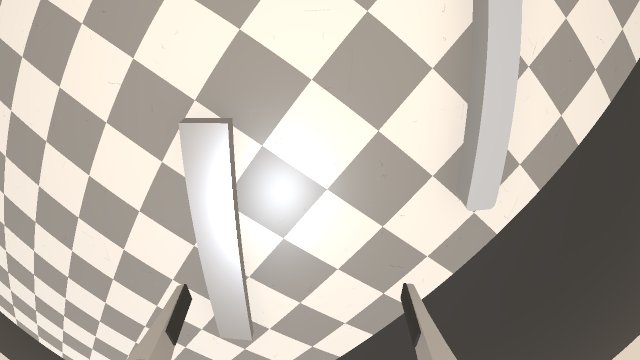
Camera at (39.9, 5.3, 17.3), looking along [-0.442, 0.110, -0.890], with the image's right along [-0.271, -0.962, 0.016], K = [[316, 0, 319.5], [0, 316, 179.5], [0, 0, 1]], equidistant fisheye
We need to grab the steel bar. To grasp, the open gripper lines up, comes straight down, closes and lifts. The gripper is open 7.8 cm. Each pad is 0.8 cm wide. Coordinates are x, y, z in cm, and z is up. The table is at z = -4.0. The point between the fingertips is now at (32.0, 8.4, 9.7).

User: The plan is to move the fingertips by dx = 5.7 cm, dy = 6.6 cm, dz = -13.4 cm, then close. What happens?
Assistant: The fingers miss it, and close on air.
